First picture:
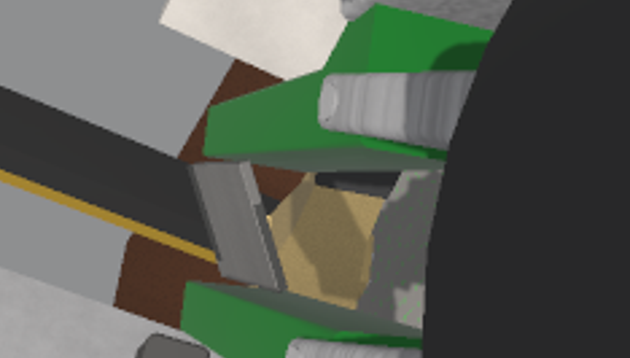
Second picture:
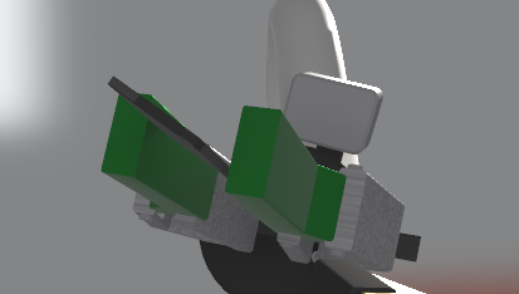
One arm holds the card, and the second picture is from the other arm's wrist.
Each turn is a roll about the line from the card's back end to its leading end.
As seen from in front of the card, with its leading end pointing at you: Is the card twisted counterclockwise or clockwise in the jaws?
Clockwise
